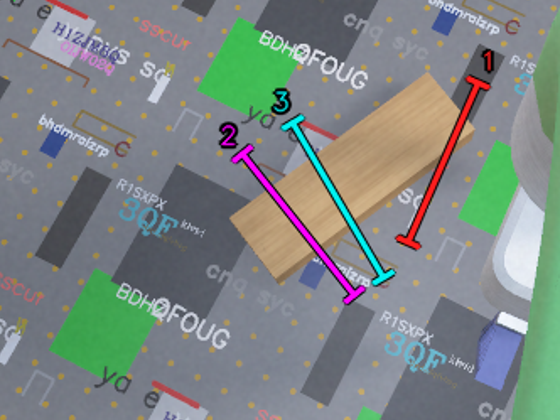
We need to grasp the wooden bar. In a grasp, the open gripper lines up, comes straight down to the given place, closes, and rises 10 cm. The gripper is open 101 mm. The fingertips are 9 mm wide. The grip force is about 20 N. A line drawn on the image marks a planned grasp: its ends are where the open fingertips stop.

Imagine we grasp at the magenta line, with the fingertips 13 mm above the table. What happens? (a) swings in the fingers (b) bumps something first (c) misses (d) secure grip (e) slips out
d
